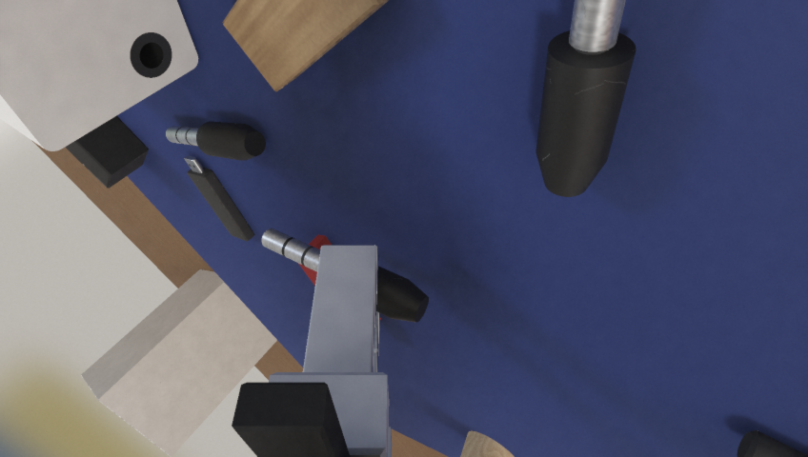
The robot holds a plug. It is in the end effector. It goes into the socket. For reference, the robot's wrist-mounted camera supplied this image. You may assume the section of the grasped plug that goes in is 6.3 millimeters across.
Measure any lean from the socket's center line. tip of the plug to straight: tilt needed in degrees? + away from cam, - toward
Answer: -2°
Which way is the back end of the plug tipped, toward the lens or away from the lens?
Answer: Toward the lens
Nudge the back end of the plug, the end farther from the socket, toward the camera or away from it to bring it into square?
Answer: Away from it
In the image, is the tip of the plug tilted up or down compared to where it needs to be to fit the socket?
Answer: down
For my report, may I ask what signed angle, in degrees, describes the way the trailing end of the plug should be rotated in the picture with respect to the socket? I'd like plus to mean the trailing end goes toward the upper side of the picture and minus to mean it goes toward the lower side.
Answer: -6°
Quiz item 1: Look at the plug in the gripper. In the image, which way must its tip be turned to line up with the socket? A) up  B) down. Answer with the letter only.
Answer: A
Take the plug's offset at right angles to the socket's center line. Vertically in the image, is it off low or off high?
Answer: Low
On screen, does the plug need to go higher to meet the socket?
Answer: Yes
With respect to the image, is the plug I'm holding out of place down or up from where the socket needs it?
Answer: down
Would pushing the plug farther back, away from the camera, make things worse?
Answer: Yes
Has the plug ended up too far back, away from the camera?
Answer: Yes
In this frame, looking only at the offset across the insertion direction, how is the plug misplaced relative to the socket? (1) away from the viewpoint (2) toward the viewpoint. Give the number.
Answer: 1
